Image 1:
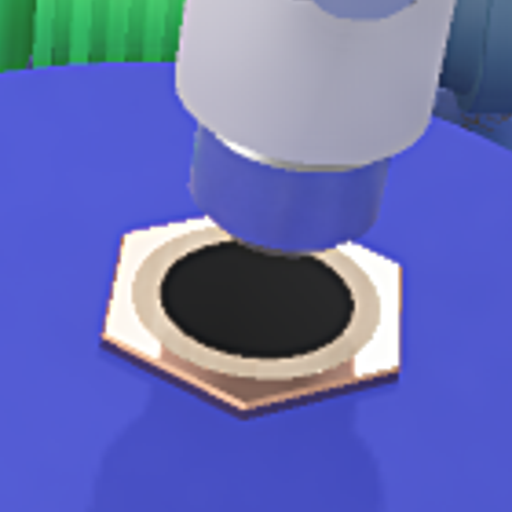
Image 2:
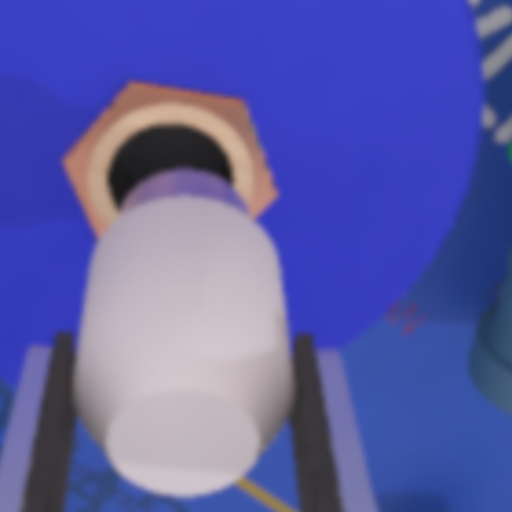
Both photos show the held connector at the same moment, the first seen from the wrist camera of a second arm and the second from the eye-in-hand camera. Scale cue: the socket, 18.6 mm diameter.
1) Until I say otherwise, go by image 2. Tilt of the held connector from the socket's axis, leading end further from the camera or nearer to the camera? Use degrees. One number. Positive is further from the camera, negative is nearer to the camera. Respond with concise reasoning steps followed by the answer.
If it were straight, the held connector would be seen about 29° from end-on
It's seen about 32° from end-on
Its back end leans 32 - 29 = 3° further from the camera, so its leading end points nearer to the camera
So: -3

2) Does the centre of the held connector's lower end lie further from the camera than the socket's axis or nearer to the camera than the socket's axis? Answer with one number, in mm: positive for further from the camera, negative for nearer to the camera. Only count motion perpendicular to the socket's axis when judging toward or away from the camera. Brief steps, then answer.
Image 2: leading end at (185, 218), socket at (170, 180)
Image 1: leading end at (280, 216), socket at (257, 297)
Let g be the gap along the axis, d the offset away from image 2's camera, and s the offset to the right in image 2
s ≈ 2.1 mm
In image 2 it looks 5.1 mm out along the axis: 0.45 g + 0.89 d - 0.01 s = 5.1
In image 1 it looks 7.8 mm out along the axis: 0.8 g + 0.1 d + 0.59 s = 7.8
Solving: g = 8.0 mm, d = 1.7 mm
So: 1.7
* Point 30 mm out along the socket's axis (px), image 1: (289, 24)
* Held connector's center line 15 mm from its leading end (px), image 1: (305, 81)
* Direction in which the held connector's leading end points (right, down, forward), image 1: [-0.17, 0.86, 0.47]
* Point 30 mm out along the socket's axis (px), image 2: (168, 297)
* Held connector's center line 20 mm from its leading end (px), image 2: (184, 306)
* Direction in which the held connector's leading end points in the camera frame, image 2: [0.01, -0.50, 0.87]
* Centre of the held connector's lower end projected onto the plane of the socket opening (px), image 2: (185, 191)
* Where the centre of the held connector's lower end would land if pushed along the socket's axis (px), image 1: (272, 284)
